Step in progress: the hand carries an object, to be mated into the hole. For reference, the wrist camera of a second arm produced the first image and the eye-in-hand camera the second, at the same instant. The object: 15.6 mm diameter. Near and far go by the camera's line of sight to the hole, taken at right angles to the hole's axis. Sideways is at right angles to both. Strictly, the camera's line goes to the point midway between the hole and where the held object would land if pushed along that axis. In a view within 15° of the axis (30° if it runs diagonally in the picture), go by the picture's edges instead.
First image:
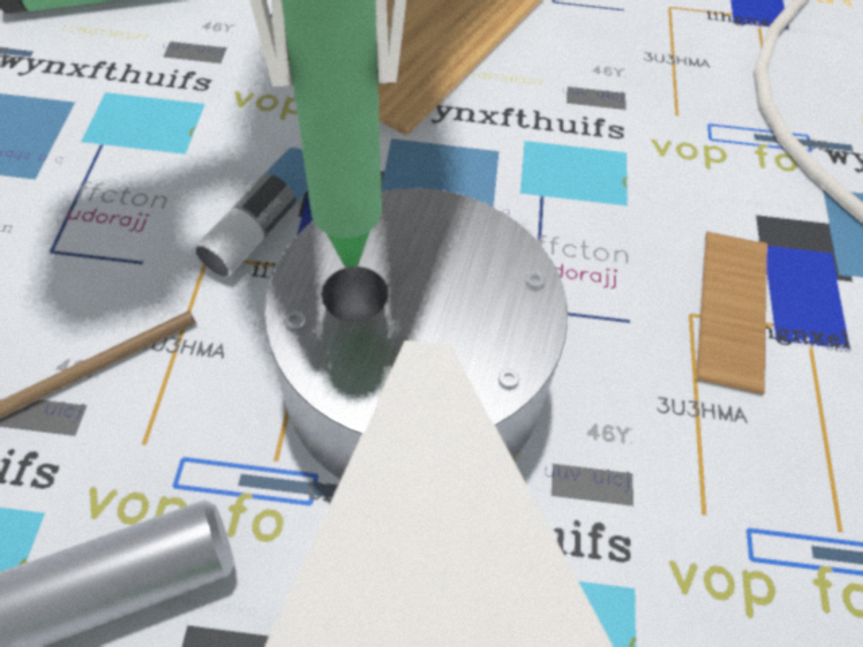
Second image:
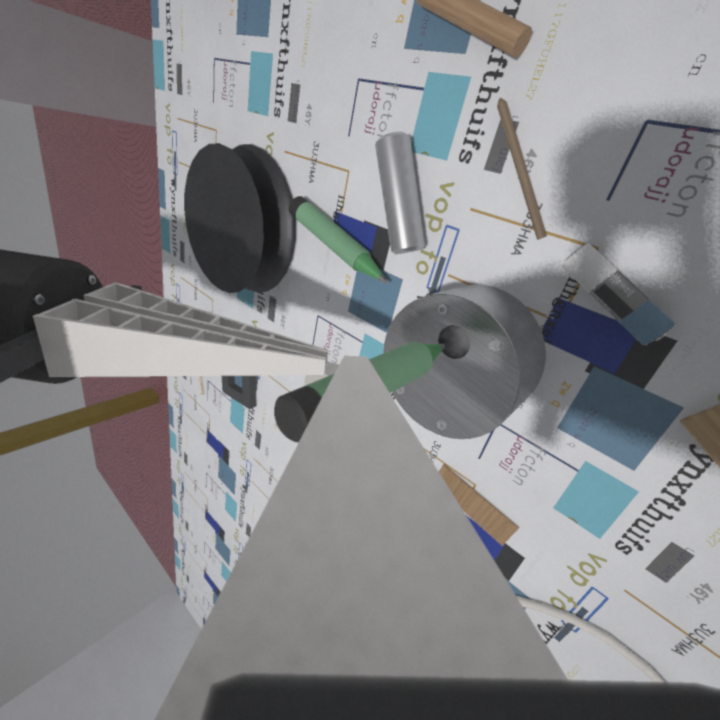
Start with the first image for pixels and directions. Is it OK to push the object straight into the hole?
Yes. It's lined up and straight, so guide it straight in.
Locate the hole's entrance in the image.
(354, 293)
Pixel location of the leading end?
(352, 273)
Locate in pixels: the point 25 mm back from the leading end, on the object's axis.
(346, 208)
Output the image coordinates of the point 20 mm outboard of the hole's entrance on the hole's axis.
(351, 246)
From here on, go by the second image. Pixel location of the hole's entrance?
(453, 342)
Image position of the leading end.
(443, 345)
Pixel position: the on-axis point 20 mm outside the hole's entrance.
(433, 351)
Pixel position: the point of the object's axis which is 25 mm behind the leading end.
(416, 358)
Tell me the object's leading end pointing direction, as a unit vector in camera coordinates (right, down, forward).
[0.64, -0.26, 0.72]
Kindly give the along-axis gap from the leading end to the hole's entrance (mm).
9.5
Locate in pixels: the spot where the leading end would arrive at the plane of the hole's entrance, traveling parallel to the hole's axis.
(452, 341)
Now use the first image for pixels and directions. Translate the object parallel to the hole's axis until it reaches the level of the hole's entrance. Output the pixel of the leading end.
(353, 295)
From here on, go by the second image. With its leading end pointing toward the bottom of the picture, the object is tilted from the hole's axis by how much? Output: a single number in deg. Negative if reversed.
0
